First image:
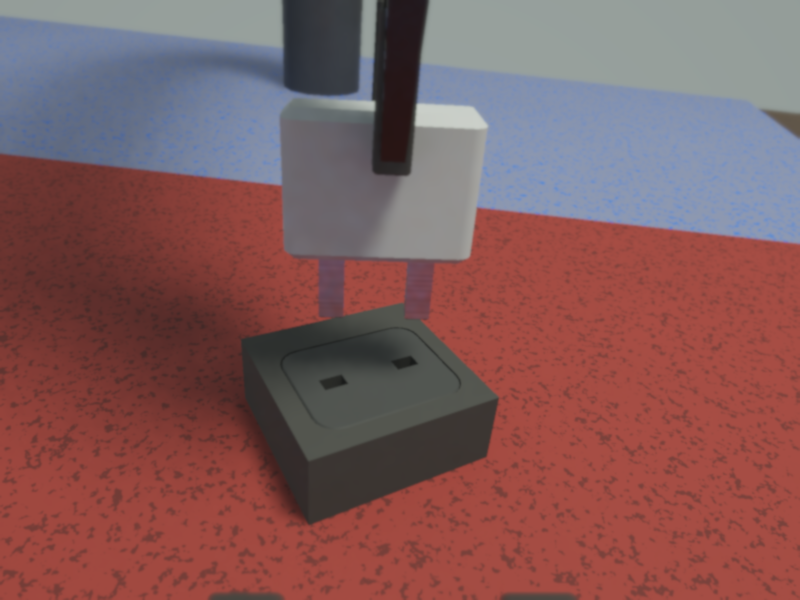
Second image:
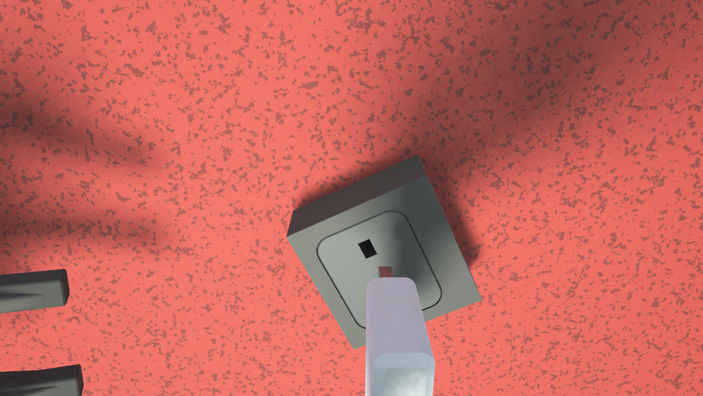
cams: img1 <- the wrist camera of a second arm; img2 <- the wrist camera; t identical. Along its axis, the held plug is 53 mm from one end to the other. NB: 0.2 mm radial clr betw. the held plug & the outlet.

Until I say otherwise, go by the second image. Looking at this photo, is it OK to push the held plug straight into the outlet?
No. Twist the held plug 25.8° counterclockwise, as seen from its back end. Then slide it straight in.
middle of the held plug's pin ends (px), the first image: (373, 315)
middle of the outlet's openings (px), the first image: (370, 372)
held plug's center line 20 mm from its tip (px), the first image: (377, 245)
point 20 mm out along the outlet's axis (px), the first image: (374, 310)
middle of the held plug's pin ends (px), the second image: (383, 303)
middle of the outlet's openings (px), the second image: (380, 273)
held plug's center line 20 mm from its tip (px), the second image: (389, 343)
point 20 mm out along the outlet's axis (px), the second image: (383, 306)
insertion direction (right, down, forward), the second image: [0.00, -0.39, 0.92]
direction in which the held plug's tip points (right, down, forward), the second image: [-0.02, -0.39, 0.92]
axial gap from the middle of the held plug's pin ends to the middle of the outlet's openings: 18.5 mm
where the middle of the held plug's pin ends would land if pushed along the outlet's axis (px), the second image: (380, 273)
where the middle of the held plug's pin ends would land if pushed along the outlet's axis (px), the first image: (370, 371)
